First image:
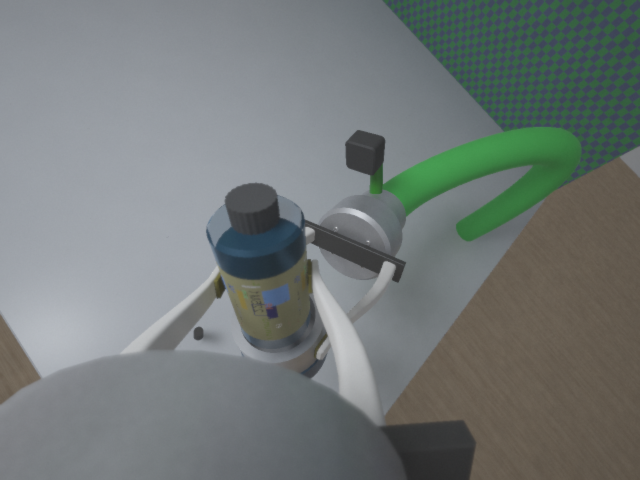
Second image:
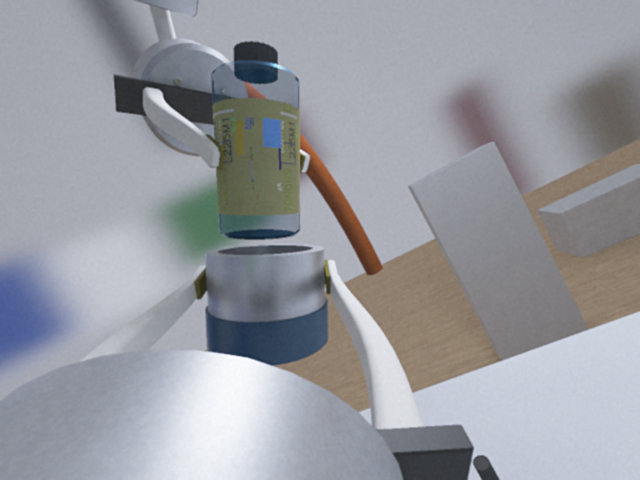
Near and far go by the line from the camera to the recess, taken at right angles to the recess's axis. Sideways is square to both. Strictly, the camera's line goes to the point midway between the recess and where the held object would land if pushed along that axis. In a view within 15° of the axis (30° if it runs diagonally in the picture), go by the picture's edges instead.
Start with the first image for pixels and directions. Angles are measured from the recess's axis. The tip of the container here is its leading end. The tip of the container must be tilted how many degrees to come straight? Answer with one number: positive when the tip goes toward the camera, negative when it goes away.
-4.6°
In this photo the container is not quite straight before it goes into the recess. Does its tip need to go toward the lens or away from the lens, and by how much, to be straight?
Away from the lens, 4.6°
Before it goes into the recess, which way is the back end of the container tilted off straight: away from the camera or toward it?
The back end is tilted 4.6° away from the camera.
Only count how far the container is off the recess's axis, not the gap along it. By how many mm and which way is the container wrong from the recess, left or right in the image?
2 mm left
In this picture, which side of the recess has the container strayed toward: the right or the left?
It has strayed toward the left.
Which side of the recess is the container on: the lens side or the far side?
the lens side
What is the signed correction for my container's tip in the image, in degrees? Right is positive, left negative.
3.7°
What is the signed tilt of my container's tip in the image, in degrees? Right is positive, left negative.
-3.7°
